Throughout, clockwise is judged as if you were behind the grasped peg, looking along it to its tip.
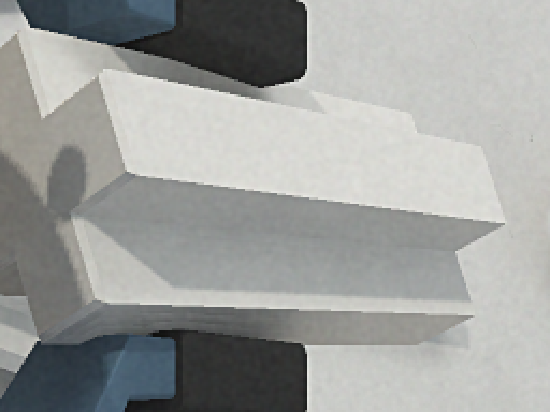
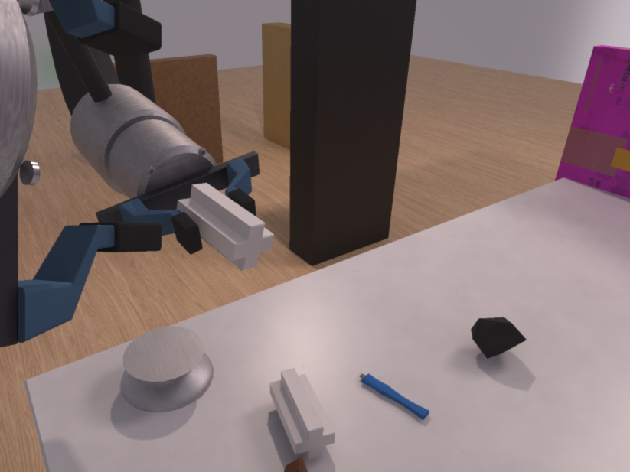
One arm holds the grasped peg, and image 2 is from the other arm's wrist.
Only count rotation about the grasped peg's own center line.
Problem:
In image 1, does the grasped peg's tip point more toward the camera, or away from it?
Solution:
Away

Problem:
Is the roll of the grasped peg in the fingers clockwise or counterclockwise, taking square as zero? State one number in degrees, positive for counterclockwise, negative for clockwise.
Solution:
18.1

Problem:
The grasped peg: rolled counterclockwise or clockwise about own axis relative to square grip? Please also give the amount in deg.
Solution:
Counterclockwise, 18.1 degrees
